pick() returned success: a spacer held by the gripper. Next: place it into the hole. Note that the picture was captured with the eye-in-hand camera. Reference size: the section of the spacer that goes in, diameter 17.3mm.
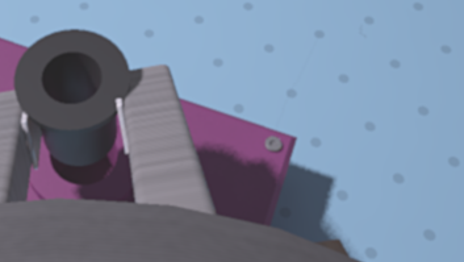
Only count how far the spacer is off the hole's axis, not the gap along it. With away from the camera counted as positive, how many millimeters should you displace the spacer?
4.5 mm
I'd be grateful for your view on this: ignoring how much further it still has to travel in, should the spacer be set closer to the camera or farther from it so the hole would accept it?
farther
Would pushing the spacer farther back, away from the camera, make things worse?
No
